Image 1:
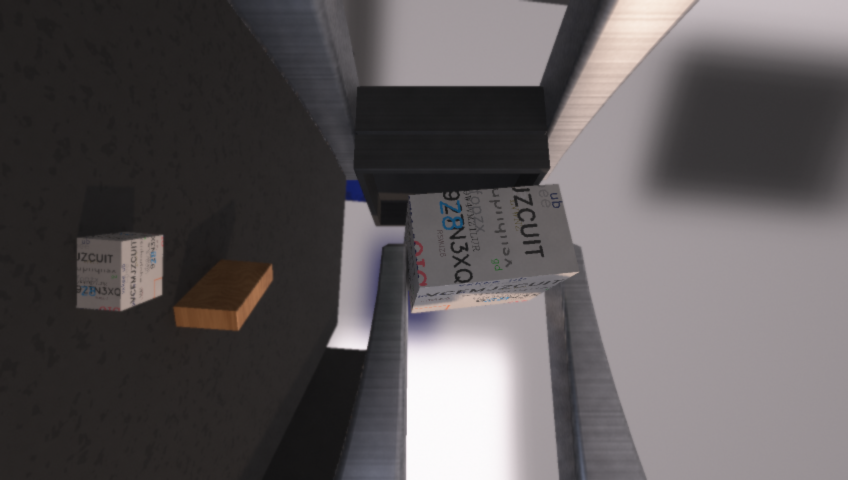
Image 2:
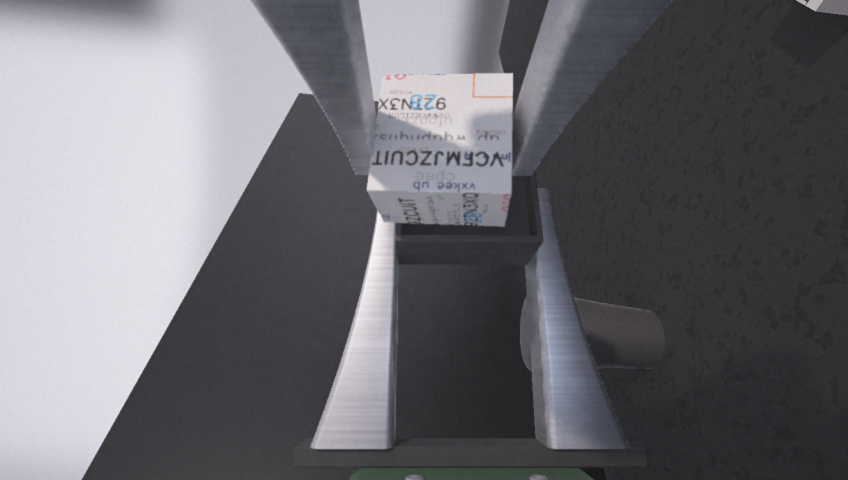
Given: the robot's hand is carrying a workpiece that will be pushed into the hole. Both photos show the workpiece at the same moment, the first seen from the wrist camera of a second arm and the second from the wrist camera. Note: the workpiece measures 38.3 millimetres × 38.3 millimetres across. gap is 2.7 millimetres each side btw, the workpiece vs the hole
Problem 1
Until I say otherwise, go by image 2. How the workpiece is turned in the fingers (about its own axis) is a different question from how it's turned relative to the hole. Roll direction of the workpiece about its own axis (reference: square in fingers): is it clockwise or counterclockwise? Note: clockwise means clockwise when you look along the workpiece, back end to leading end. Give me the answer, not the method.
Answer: Clockwise
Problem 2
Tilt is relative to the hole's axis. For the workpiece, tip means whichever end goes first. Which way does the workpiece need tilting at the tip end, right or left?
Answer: Left
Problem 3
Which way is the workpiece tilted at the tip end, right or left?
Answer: Right
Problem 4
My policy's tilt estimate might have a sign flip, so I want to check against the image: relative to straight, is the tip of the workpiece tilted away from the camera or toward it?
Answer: The tip is tilted away from the camera.
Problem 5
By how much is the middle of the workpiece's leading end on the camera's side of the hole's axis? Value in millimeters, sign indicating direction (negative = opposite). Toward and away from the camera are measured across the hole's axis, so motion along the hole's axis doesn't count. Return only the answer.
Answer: 1.6
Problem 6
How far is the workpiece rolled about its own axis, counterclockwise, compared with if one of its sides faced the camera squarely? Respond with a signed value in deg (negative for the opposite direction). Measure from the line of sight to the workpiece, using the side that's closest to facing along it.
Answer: -10
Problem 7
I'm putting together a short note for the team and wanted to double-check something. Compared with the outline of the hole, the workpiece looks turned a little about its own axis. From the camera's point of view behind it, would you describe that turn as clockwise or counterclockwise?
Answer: Clockwise
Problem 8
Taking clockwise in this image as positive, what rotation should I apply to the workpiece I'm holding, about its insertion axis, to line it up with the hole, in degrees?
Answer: -5°
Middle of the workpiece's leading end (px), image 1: (470, 217)
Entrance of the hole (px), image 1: (446, 203)
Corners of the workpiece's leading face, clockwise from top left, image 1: (408, 195), (558, 183), (515, 233), (403, 243)
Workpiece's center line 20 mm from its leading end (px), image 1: (481, 284)
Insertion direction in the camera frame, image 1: [0.00, -0.97, 0.26]
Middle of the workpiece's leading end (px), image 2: (447, 170)
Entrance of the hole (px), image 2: (466, 176)
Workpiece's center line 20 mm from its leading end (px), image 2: (442, 136)
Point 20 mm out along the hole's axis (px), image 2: (473, 140)
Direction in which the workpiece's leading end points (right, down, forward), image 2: [0.11, 0.34, 0.94]
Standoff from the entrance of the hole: 4.4 mm
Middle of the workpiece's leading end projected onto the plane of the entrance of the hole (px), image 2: (446, 177)
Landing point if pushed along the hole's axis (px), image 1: (470, 203)
